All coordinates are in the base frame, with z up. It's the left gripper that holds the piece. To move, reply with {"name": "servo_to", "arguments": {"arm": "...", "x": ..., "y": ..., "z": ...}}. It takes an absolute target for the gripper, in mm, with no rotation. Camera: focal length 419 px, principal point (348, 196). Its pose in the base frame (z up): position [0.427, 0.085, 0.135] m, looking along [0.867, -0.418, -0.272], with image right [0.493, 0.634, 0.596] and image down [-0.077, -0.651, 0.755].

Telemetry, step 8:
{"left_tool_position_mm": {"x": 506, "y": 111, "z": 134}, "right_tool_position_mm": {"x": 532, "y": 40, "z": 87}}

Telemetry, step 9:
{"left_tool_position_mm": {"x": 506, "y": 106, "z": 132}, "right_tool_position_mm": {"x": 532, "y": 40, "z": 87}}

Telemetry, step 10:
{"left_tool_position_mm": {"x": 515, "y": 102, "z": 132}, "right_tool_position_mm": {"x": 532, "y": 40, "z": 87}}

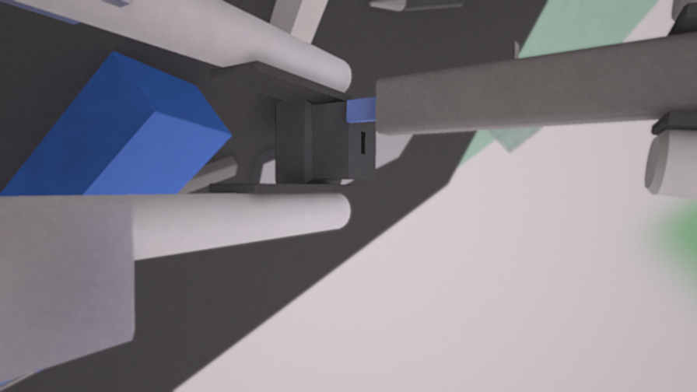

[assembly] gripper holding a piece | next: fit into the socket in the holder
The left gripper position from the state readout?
{"x": 515, "y": 102, "z": 132}
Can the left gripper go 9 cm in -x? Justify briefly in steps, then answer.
Now at {"x": 515, "y": 102, "z": 132}
Move by {"x": -90, "y": 0, "z": 0}
x: 515 - 90 = 425
y: 102 + 0 = 102
z: 132 + 0 = 132
Answer: {"name": "servo_to", "arguments": {"arm": "left", "x": 425, "y": 102, "z": 132}}
